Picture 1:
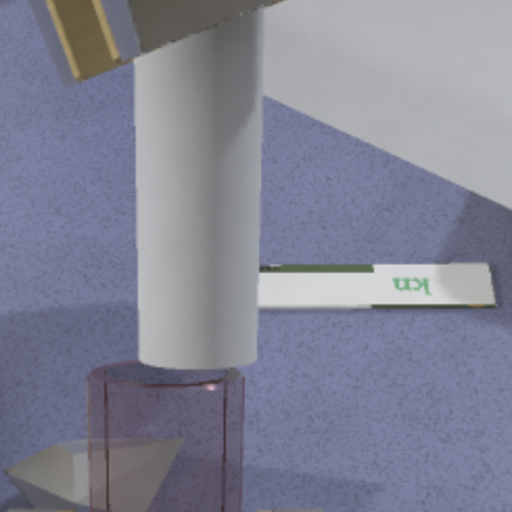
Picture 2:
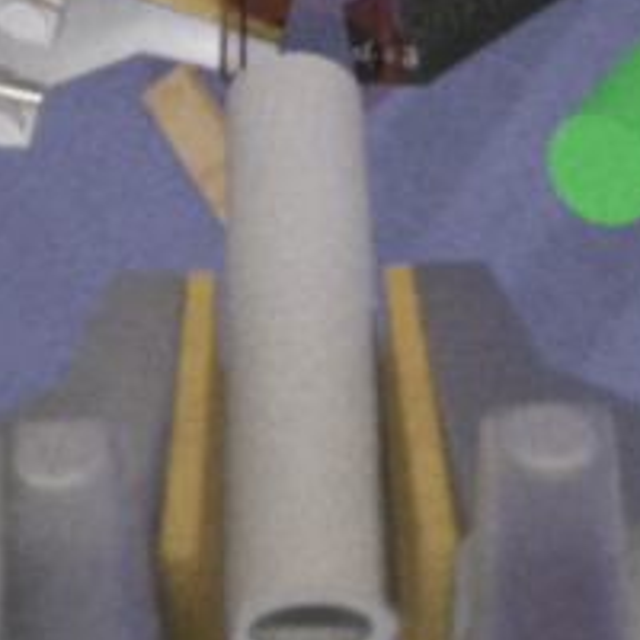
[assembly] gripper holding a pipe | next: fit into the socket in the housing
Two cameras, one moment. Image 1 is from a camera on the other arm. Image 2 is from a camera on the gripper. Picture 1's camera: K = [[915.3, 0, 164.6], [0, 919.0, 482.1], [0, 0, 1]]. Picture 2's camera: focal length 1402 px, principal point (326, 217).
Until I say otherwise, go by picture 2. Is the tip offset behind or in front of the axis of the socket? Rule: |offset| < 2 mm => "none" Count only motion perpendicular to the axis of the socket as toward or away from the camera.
behind
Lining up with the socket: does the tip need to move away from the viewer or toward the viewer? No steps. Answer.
toward
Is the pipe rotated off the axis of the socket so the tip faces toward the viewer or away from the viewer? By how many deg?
1 deg away
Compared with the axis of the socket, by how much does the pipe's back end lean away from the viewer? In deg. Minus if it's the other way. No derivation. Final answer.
-1
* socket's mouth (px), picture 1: (165, 372)
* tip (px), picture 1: (197, 358)
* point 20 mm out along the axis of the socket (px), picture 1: (165, 148)
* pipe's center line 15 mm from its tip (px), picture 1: (198, 190)
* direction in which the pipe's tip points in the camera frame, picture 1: [0.01, 0.95, 0.31]
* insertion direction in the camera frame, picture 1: [0.00, 0.95, 0.30]
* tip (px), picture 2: (293, 102)
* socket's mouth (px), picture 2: (311, 66)
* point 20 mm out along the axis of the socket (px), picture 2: (322, 259)
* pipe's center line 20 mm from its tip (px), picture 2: (300, 297)
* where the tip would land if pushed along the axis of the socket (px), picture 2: (293, 90)
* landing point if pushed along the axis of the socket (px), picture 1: (197, 373)
